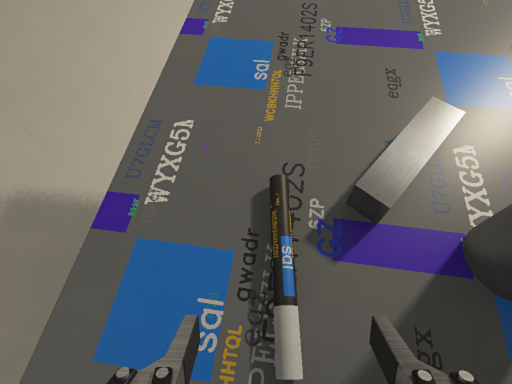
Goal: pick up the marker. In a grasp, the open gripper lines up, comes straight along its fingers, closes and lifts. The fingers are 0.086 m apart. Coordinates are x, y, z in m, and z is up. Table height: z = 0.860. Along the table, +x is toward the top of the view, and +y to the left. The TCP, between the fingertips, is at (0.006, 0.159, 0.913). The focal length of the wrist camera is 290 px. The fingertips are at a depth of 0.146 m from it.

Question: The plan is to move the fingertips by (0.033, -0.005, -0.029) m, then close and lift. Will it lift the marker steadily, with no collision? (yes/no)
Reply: no

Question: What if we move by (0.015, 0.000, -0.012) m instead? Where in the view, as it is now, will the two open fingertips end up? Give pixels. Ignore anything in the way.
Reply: (206, 300) and (358, 301)

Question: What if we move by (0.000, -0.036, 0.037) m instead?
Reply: (272, 320) and (494, 321)

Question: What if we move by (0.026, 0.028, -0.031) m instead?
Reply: (169, 288) and (303, 288)

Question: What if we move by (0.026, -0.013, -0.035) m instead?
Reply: (233, 288) and (366, 289)

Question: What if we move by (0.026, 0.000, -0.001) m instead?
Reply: (204, 276) and (360, 276)

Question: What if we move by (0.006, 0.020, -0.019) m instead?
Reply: (172, 320) and (322, 321)

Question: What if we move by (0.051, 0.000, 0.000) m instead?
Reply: (207, 233) and (353, 233)
